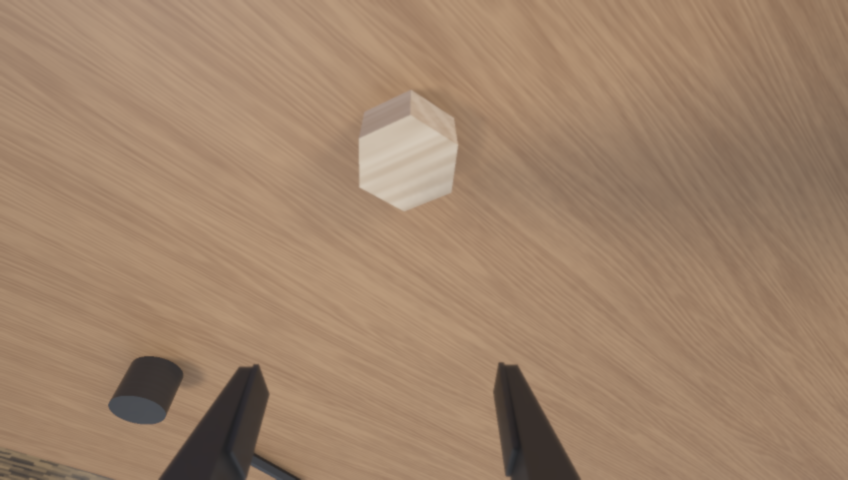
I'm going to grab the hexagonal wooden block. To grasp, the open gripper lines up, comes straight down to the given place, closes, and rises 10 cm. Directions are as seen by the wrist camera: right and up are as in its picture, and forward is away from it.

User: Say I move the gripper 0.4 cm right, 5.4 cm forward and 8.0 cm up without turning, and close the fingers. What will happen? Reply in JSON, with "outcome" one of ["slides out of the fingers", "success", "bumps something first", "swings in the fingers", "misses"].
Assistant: {"outcome": "success"}

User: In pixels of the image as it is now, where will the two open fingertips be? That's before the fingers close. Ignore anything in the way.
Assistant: [323, 135] and [485, 135]

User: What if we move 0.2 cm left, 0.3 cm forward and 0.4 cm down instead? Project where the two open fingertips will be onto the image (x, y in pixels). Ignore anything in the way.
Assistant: [263, 388] and [488, 386]

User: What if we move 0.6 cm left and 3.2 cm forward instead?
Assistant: [279, 351] and [464, 350]
